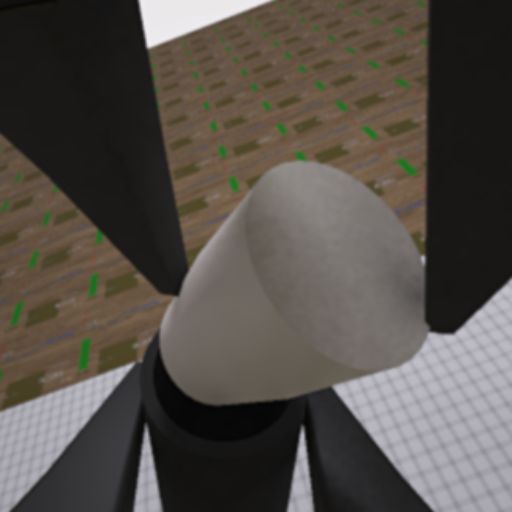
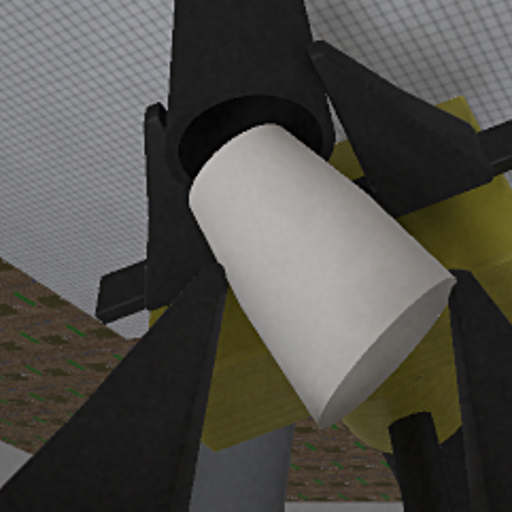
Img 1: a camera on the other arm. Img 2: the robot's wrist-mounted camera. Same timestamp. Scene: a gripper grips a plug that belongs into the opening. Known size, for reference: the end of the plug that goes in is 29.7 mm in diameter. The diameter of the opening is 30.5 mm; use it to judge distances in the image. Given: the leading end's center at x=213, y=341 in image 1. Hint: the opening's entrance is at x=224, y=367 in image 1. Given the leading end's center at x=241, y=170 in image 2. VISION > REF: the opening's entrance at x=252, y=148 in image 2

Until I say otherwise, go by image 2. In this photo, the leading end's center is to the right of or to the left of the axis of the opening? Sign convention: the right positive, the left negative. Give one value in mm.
-2.7

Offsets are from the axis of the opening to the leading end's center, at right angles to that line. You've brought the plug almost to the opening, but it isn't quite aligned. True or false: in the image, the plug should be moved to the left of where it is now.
False

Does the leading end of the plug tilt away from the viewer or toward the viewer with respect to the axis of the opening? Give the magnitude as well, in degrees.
8° toward

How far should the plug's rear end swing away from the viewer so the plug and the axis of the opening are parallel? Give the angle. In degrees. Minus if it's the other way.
-8

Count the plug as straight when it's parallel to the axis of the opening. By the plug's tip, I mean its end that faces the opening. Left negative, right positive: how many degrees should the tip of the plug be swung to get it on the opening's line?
31°

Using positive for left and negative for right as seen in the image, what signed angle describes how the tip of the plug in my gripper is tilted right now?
31°
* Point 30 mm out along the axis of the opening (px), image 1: x=223, y=266
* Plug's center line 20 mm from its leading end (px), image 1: x=259, y=309
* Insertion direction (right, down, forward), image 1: [0.01, 0.84, 0.54]
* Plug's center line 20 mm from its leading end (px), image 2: x=301, y=243
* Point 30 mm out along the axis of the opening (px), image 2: x=263, y=277
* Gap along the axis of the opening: 6.4 mm
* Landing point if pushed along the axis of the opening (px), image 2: x=239, y=147
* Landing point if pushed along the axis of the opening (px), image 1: x=214, y=360
